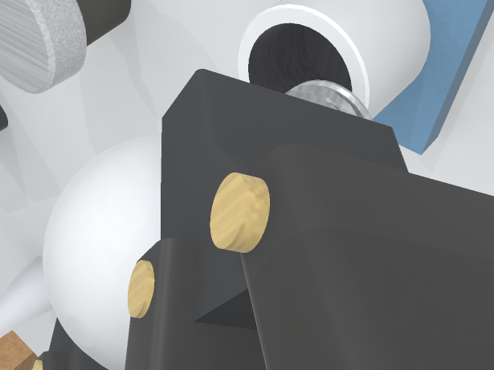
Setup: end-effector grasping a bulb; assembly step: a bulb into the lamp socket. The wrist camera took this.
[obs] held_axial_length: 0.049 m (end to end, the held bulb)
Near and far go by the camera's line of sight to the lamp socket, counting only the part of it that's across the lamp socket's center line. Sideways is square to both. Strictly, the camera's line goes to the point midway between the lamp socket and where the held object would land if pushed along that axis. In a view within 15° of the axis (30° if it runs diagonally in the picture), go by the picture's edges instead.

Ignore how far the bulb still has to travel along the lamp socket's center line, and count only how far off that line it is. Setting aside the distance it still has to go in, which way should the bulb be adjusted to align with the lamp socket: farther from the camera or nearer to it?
Farther
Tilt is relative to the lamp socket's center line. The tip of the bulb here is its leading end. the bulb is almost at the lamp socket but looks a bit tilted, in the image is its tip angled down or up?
its tip is angled down.
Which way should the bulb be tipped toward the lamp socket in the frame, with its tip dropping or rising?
rising
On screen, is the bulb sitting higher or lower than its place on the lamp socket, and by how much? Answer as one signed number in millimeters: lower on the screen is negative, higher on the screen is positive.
-8.5 mm
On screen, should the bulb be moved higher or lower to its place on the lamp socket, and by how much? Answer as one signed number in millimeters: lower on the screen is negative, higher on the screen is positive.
+8.5 mm
